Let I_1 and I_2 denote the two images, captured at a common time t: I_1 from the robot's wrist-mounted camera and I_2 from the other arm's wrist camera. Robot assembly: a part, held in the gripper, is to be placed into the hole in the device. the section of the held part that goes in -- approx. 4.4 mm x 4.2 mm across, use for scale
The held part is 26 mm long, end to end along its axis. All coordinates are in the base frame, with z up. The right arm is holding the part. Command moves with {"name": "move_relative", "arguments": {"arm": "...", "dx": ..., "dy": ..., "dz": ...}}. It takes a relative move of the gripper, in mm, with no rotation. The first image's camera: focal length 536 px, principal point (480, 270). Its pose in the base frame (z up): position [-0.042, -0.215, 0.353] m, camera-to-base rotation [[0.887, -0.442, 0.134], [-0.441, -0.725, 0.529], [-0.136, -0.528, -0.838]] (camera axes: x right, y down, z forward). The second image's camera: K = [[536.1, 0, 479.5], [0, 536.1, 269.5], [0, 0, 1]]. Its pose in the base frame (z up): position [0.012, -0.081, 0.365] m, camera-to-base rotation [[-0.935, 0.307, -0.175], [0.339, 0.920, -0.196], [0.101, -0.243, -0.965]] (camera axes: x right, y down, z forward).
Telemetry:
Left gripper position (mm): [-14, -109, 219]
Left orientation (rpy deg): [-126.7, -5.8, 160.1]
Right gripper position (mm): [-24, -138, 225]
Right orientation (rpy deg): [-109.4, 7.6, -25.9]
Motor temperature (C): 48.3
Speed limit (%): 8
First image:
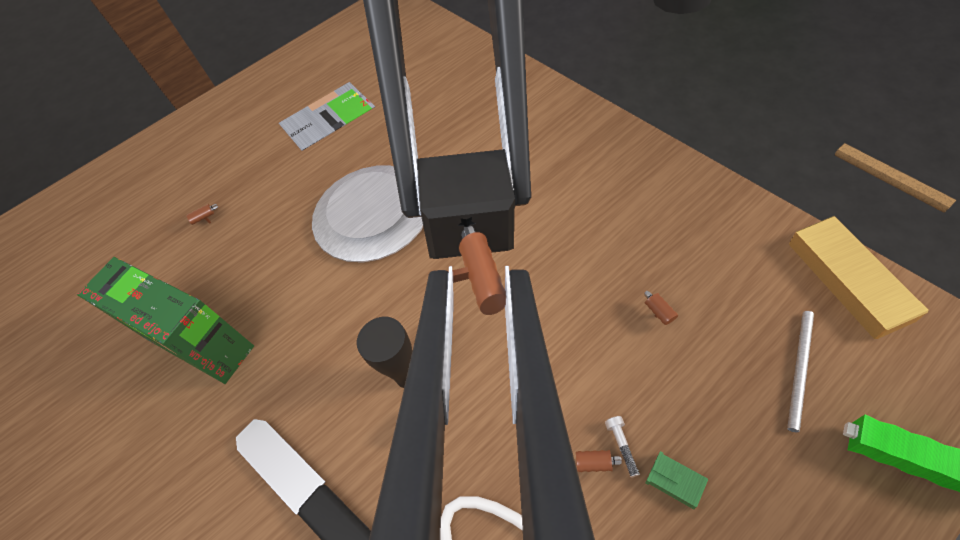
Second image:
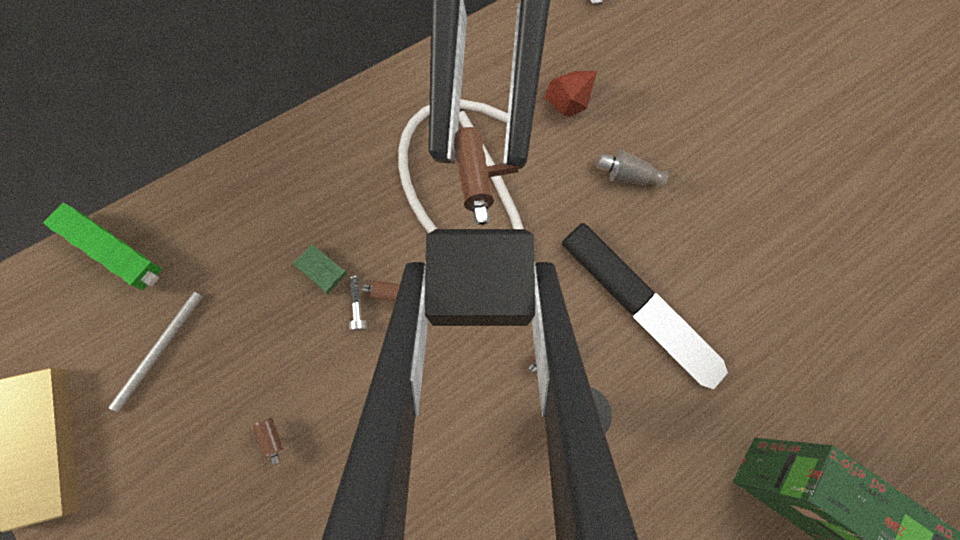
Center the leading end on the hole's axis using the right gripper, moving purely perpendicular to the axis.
{"name": "move_relative", "arguments": {"arm": "right", "dx": 0, "dy": 0, "dz": 0}}
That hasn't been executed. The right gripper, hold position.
{"name": "move_relative", "arguments": {"arm": "right", "dx": 0, "dy": 0, "dz": 0}}
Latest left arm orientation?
[-126.7, -5.8, 160.1]
